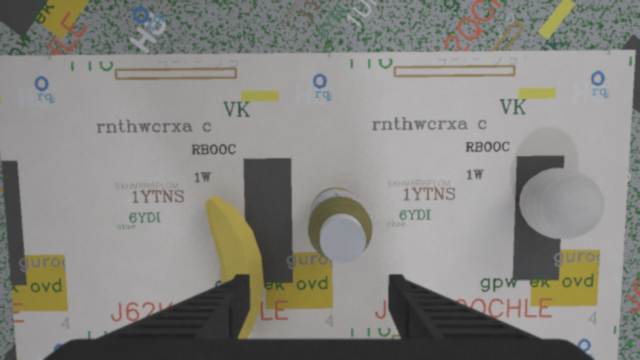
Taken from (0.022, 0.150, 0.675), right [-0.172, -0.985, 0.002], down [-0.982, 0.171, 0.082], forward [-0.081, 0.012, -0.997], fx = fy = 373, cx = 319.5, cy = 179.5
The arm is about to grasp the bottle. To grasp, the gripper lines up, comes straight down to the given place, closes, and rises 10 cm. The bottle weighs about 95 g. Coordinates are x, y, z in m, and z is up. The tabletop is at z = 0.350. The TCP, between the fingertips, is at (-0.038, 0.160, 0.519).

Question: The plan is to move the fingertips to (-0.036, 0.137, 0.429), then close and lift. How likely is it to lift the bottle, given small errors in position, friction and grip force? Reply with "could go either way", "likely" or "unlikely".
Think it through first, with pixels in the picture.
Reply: Open fingertips: (309, 232) and (397, 232)
Their height above the table: 0.079 m
Way in: clear.
The fingers overlap it by 0.022 m from their tips.
Width at the pads: 0.033 m
Once gripped, the pads press on it about 30° from head-on.
Weight: about 95 g
Center of mass: (338, 222), 0.000 m horizontally from the middle of where it's gripped
The pads can hold that.
Answer: likely
